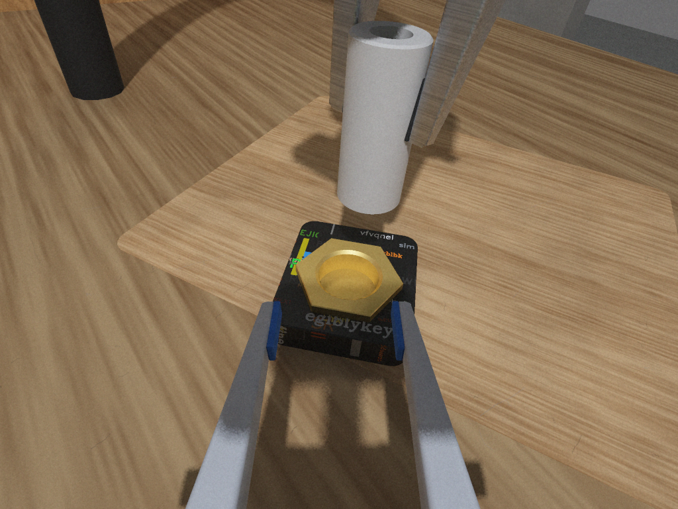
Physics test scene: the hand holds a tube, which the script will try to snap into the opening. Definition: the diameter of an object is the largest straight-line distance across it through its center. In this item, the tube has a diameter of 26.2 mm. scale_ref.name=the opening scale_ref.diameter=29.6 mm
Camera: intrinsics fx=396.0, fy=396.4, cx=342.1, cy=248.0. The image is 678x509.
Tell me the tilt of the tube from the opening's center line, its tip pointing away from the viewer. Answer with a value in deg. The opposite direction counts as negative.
0
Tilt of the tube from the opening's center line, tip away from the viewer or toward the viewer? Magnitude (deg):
0 degrees
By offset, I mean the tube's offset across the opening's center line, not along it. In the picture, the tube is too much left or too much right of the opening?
Too much right
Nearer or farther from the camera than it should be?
farther
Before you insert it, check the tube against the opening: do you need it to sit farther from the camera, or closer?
Closer
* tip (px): [368, 194]
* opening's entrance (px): [349, 273]
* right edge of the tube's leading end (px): [400, 198]
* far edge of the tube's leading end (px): [370, 176]
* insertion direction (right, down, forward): [-0.07, 0.72, 0.69]
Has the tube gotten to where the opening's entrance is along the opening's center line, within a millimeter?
no
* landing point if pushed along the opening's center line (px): [357, 268]
